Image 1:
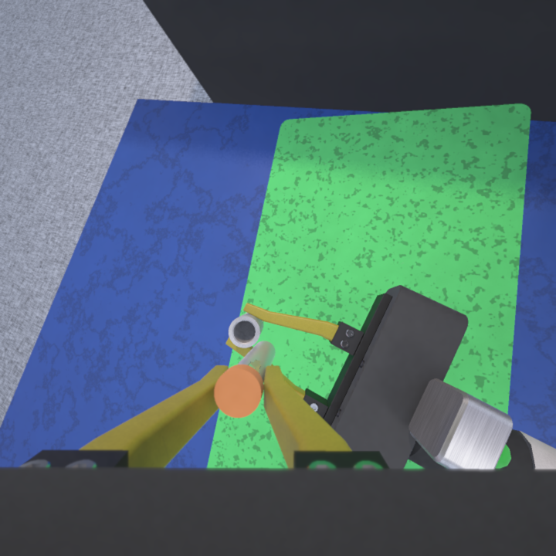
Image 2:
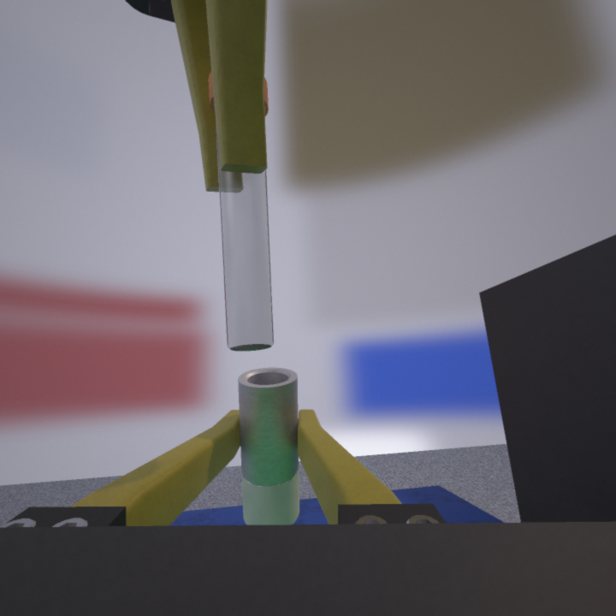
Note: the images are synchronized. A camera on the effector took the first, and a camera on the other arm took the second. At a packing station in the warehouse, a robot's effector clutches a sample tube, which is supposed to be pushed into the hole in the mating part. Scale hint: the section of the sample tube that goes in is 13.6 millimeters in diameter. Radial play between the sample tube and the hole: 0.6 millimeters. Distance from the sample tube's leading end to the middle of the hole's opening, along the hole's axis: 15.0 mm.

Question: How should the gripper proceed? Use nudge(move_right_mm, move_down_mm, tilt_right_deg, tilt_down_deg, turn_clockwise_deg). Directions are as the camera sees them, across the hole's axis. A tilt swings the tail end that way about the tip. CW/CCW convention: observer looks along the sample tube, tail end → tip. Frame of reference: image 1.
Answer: nudge(-14.2, -10.2, 4, 1, 0)
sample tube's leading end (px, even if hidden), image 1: (264, 351)
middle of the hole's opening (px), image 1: (244, 331)
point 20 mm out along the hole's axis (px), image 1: (240, 336)
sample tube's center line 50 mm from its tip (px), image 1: (250, 373)
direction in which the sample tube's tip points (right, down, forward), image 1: [0.07, 0.08, 0.99]
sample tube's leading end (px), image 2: (251, 347)
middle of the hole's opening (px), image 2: (268, 376)
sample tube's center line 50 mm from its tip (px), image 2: (242, 174)
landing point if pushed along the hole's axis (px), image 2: (252, 396)
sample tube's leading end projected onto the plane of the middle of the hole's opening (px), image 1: (265, 347)

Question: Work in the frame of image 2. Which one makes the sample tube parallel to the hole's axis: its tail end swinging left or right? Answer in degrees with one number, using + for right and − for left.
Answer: 1

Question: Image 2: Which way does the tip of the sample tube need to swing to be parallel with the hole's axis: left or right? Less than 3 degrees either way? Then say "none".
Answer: none
